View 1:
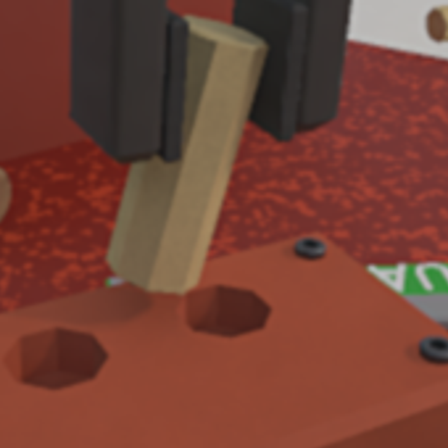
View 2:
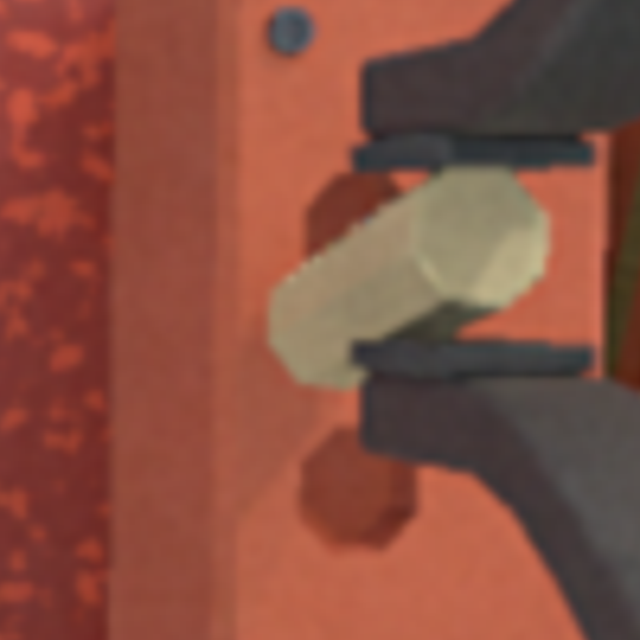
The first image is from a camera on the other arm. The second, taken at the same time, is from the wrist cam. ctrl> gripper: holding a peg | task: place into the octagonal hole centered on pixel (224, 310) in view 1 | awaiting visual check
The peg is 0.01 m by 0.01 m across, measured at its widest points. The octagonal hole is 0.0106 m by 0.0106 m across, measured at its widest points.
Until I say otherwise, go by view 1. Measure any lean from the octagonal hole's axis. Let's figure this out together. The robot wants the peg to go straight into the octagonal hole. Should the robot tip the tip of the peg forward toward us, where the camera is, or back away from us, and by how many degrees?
Back away from us, 7.9 degrees.
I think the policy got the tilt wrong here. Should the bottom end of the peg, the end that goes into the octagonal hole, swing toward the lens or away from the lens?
away
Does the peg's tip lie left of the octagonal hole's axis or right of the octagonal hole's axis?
Left
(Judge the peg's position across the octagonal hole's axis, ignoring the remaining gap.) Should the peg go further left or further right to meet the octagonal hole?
right
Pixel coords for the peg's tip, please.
x=151, y=273
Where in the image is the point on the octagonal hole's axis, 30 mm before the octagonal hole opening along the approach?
x=233, y=67
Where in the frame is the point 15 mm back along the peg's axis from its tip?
x=184, y=154
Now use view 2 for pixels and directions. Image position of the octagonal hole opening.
x=362, y=236
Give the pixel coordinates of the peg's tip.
x=327, y=326
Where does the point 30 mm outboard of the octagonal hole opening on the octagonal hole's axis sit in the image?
x=526, y=245
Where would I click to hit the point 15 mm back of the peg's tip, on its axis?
x=399, y=282
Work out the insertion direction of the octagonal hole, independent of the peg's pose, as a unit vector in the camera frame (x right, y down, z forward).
[-0.39, -0.03, 0.92]
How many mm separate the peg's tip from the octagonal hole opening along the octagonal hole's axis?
4.2 mm
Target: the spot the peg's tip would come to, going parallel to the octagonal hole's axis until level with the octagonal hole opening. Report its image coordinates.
x=308, y=323
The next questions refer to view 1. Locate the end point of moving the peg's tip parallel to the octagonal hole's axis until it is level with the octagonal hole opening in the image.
x=151, y=305
